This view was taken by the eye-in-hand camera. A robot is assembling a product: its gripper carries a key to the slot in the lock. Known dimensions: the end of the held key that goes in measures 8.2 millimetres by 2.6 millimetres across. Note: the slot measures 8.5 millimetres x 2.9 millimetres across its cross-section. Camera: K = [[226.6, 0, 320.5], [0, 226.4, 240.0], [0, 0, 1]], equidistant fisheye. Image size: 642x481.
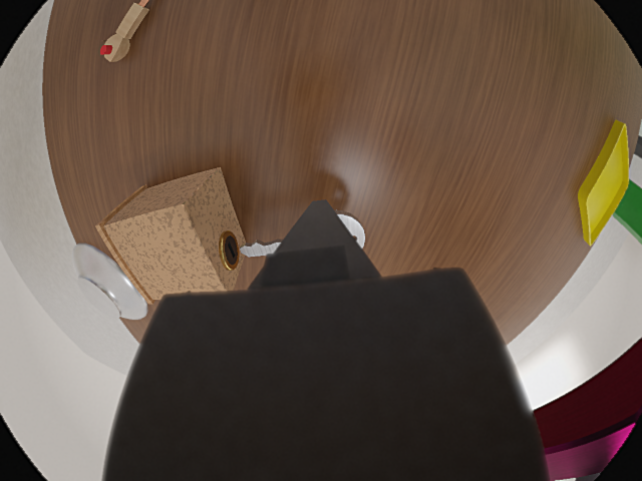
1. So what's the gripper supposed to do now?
It's lined up and straight, so slide it straight in.
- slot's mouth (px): [231, 250]
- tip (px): [241, 249]
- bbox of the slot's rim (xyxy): [227, 241, 235, 258]
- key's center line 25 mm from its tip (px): [292, 243]
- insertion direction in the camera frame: [-0.99, 0.11, 0.05]
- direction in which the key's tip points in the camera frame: [-0.99, 0.11, 0.05]
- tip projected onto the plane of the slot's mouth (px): [231, 250]
